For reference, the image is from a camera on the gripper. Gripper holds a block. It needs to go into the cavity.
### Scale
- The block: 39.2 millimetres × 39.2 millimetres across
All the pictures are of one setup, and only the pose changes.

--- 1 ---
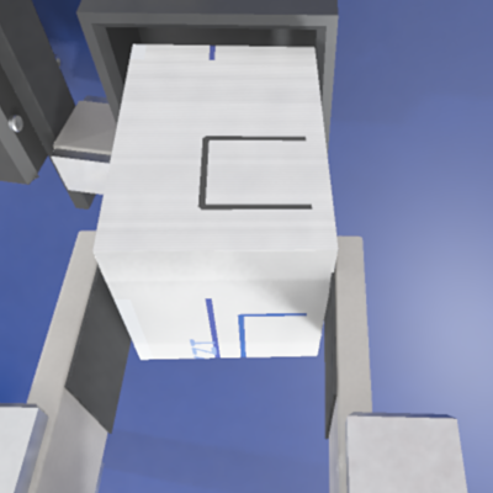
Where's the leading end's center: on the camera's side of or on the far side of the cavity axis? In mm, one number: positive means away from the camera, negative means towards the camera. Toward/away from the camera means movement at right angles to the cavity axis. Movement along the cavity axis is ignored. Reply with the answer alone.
-2

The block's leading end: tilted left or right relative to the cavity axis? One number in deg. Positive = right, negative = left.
-4

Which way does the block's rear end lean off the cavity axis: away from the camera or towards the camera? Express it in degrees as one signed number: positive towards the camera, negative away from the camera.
1
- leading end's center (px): [229, 119]
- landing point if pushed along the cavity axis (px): [230, 114]

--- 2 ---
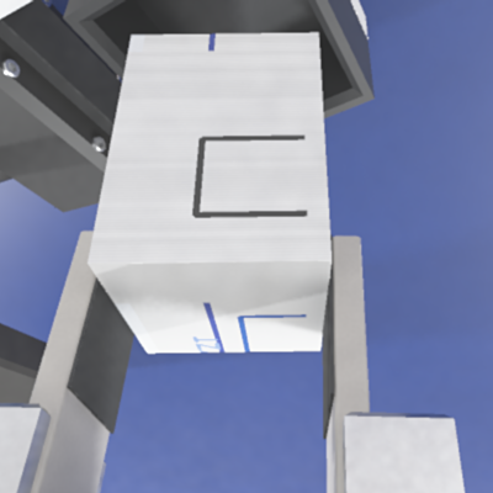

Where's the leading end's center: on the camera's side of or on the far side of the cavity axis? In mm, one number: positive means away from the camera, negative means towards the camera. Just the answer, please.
3

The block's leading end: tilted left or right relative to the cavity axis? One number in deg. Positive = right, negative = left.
-1

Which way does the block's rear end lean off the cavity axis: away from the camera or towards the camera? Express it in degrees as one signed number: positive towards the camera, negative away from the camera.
-1
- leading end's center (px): [234, 106]
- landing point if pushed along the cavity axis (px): [236, 74]

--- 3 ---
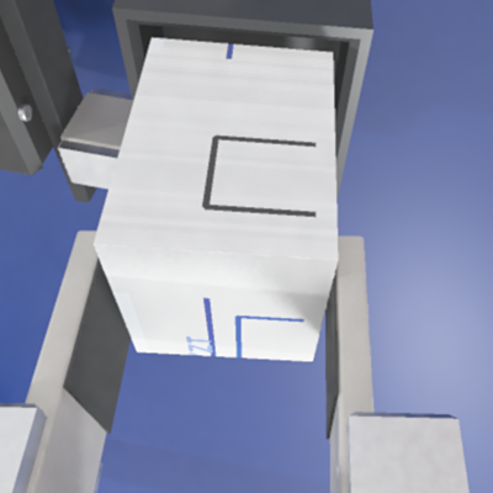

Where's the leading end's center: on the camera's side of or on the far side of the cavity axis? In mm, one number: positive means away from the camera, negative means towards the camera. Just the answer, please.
-3

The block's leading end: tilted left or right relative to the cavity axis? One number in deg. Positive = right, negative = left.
0

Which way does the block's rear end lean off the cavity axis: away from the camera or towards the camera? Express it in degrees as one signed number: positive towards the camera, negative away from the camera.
0
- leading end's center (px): [243, 118]
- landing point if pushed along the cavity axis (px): [243, 114]

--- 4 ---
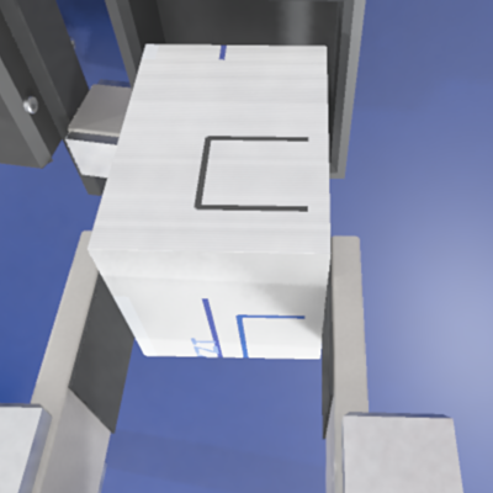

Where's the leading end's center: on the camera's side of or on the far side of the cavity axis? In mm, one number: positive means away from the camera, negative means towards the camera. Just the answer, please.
3

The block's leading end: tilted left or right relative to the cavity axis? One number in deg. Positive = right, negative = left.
0

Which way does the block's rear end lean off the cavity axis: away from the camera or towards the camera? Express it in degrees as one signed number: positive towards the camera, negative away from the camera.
0
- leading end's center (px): [243, 119]
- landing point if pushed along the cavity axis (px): [244, 106]
